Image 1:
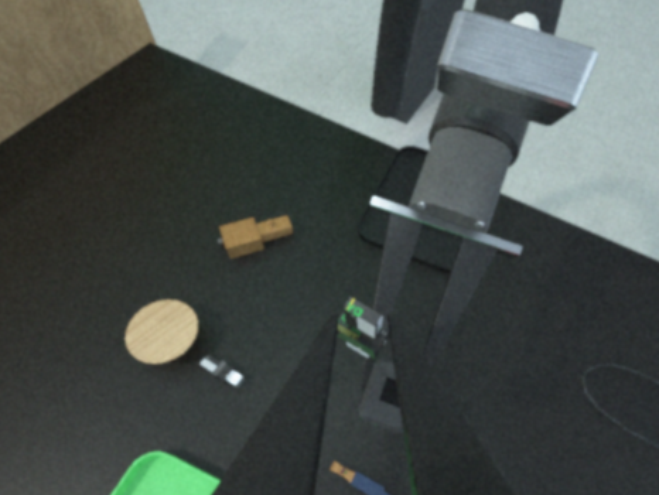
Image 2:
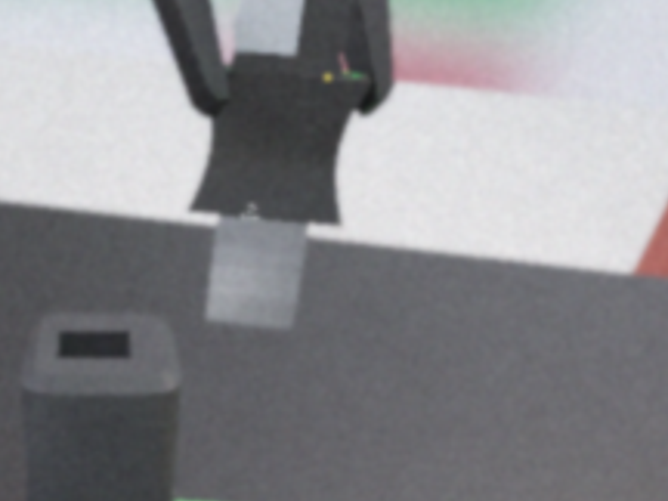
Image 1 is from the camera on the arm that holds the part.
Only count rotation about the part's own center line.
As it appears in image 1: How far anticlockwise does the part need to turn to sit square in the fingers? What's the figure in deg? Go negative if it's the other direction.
32

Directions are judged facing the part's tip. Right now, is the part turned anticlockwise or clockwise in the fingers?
anticlockwise

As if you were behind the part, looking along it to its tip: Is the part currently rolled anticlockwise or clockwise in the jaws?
clockwise
